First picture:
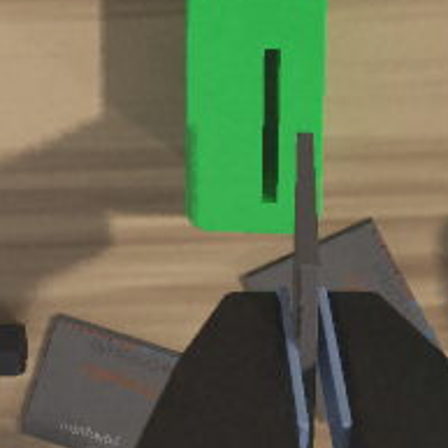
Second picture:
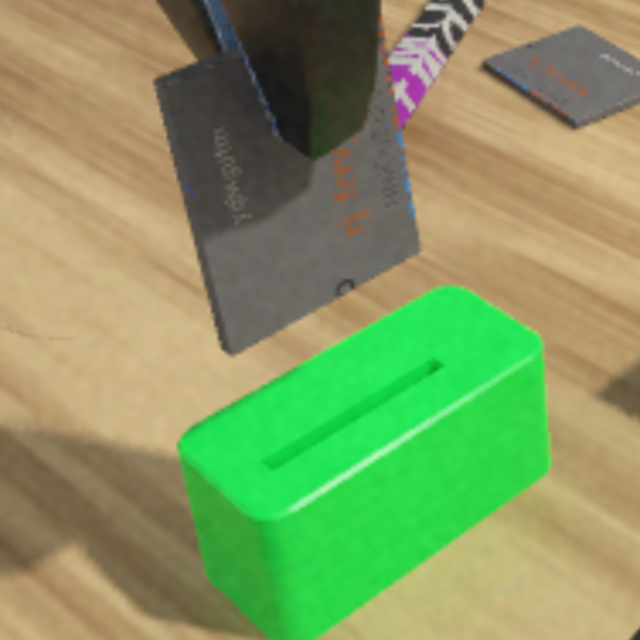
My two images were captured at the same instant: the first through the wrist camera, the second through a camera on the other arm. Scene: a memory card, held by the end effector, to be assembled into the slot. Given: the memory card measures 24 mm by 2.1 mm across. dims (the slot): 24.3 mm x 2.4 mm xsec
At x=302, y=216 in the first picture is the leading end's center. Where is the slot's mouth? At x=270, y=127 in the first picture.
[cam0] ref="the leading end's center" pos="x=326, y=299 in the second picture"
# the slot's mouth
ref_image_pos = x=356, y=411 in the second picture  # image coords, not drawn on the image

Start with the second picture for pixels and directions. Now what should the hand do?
Swing the memory card's back end 2.4° right, pivoting on its leading end. Shift the memory card 1.5 mm right and 5.0 mm to the far side. Then push it straight in.
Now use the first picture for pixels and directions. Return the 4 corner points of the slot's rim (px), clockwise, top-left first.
x=264, y=49, x=280, y=49, x=277, y=203, x=261, y=202
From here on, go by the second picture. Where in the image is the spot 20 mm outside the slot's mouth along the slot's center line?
x=336, y=273
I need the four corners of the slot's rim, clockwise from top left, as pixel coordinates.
x=260, y=461, x=433, y=357, x=445, y=365, x=272, y=471
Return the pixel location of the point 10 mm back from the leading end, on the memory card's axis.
x=310, y=222
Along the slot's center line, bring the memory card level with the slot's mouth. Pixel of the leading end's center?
x=348, y=442
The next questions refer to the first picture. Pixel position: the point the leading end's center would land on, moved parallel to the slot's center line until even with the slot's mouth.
x=294, y=151
